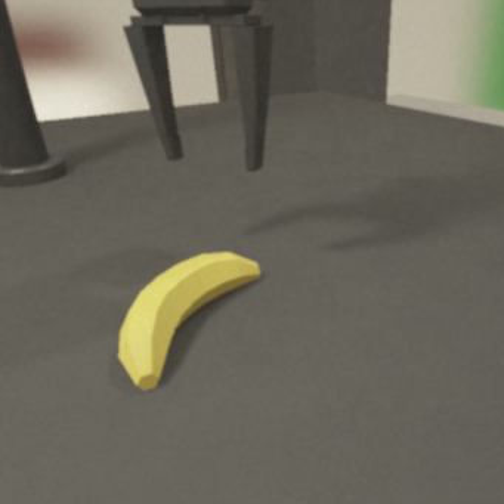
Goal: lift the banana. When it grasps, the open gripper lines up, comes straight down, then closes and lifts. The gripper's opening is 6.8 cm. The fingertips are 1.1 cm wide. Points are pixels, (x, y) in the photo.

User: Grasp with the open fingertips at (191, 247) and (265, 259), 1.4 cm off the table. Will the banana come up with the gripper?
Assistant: No
